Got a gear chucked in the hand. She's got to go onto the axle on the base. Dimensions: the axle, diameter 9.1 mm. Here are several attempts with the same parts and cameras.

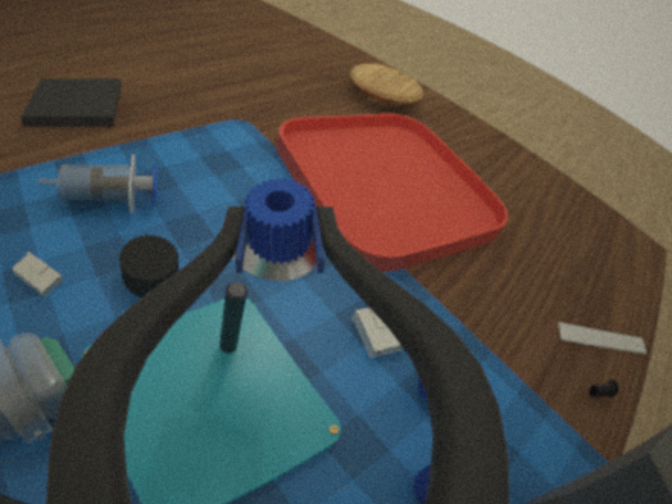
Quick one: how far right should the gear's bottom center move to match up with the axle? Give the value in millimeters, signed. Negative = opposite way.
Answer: -13
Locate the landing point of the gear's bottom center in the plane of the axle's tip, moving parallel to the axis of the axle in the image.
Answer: [268, 284]

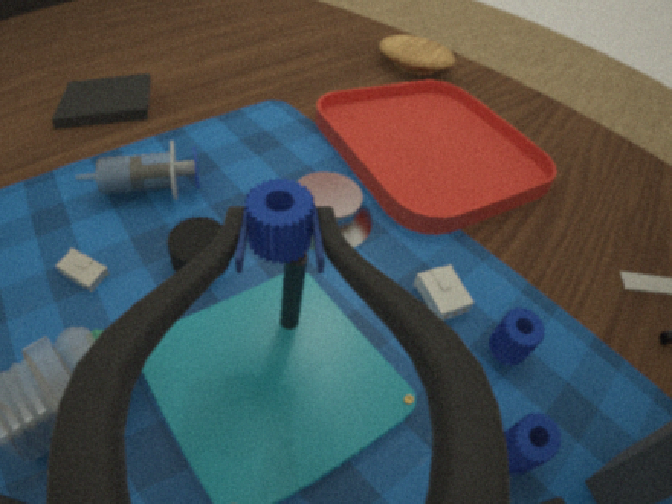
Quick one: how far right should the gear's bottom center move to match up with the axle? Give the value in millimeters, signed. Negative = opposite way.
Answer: +7
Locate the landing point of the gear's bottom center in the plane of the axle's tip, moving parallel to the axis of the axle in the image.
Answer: [279, 253]

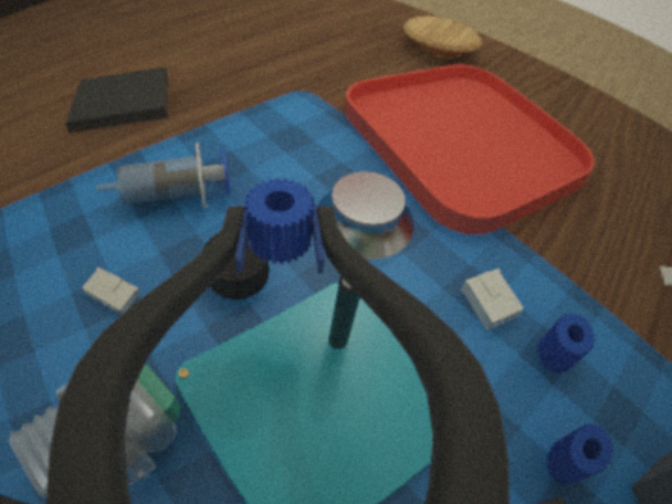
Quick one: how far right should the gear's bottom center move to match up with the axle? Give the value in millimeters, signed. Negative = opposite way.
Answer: +28
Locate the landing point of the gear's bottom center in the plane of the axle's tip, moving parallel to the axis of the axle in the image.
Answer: [280, 244]

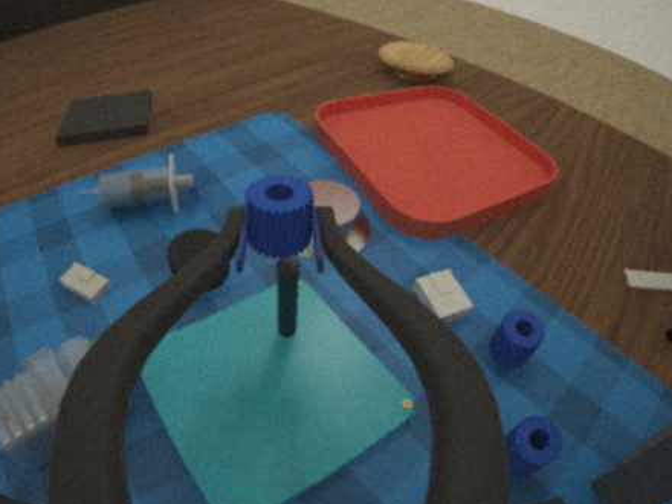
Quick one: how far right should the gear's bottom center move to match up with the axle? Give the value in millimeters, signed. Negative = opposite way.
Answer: +3
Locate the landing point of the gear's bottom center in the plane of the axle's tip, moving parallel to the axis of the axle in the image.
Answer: [279, 263]

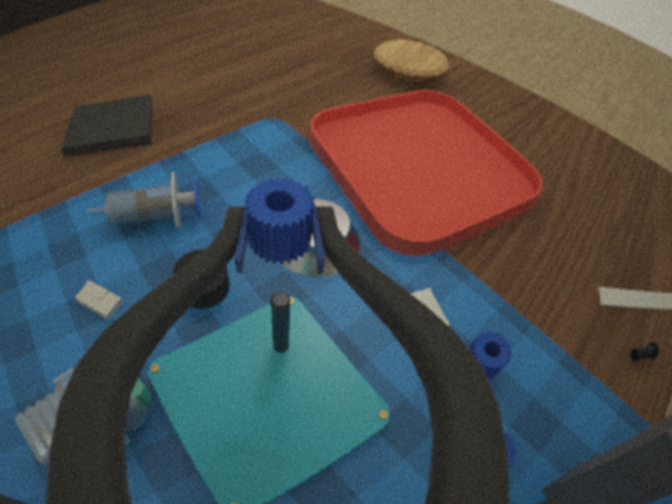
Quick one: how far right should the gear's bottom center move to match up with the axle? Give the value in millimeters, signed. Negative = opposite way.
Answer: 0
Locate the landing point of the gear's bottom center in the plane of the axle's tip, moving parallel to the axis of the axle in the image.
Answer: [280, 299]

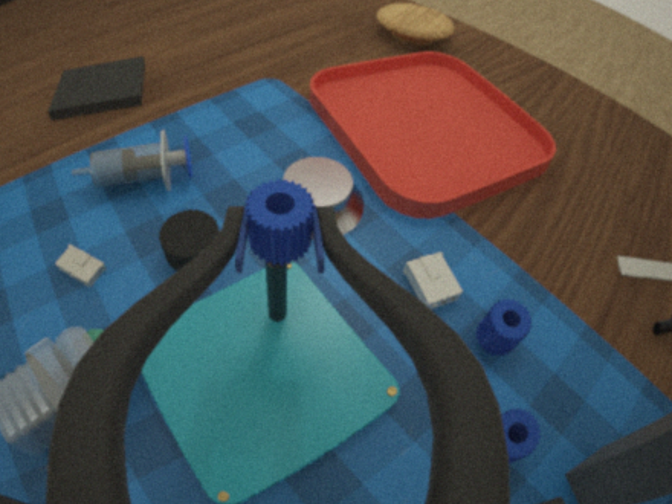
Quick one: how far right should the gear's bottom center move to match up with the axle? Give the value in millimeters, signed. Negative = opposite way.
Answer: -2
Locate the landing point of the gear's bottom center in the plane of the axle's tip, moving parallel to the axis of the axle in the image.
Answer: [280, 256]

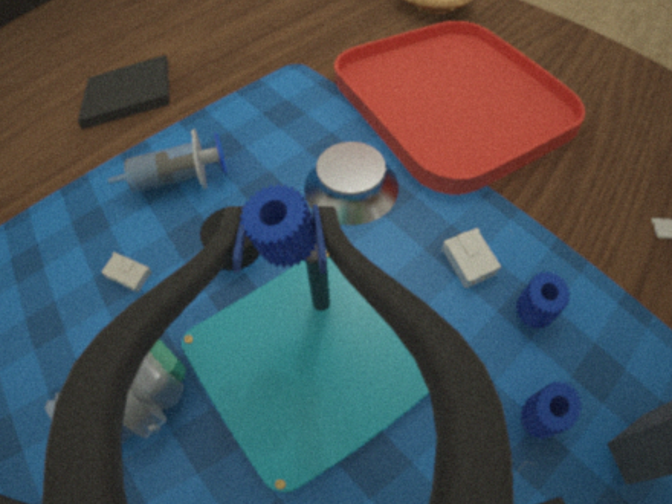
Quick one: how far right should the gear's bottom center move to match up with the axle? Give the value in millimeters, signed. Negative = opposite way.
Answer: +10
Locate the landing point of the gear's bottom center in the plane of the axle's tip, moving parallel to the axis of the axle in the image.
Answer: [292, 258]
